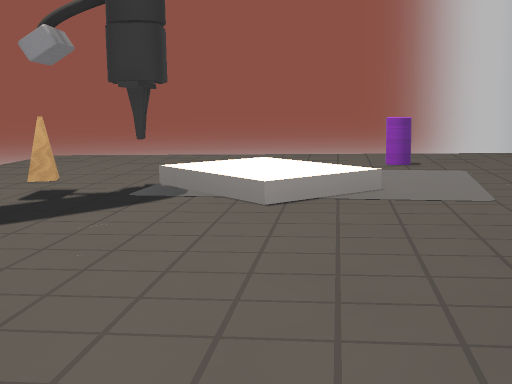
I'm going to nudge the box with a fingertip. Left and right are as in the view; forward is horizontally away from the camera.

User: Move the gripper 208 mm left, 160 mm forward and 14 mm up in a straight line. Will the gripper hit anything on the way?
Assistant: Yes
